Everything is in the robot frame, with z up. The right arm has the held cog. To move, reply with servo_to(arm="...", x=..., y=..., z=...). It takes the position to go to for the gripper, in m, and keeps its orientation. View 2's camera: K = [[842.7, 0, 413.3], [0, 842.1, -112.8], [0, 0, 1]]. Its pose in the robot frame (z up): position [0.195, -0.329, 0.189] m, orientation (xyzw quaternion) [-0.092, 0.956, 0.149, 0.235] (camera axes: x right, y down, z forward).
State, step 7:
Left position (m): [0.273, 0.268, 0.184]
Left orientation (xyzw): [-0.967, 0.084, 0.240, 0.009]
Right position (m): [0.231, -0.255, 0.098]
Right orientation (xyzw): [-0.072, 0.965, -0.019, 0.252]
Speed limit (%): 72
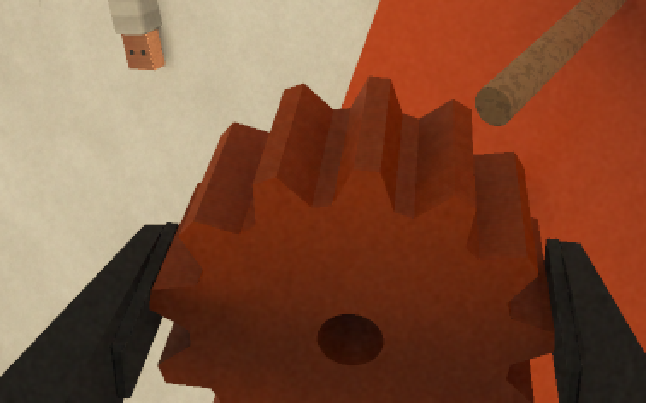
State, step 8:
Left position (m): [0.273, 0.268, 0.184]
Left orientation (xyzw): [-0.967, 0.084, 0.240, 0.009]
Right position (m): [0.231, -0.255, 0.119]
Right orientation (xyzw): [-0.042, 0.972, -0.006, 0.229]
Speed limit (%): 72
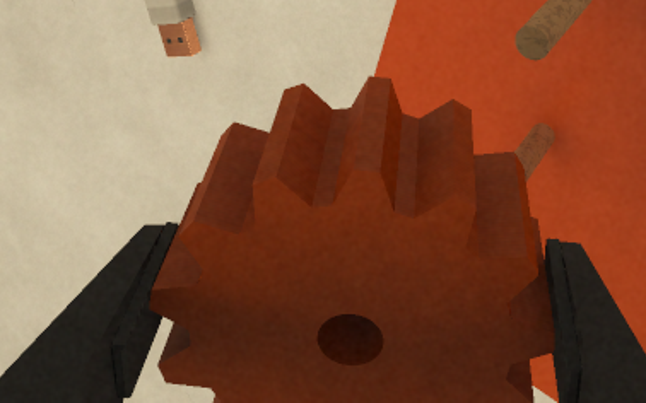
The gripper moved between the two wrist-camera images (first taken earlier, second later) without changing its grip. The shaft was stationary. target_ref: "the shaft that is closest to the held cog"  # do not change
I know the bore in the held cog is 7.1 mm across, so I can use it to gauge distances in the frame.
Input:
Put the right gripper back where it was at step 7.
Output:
servo_to(arm="right", x=0.231, y=-0.255, z=0.098)
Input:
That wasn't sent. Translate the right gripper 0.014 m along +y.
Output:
servo_to(arm="right", x=0.231, y=-0.241, z=0.119)
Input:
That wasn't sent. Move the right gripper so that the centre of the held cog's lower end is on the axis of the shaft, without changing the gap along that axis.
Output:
servo_to(arm="right", x=0.229, y=-0.258, z=0.119)
